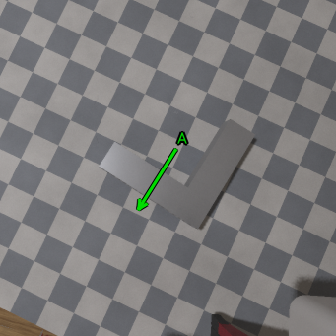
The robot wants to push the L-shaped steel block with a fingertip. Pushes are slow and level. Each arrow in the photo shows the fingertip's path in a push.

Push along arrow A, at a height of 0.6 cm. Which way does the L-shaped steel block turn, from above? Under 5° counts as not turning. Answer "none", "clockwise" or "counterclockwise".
counterclockwise
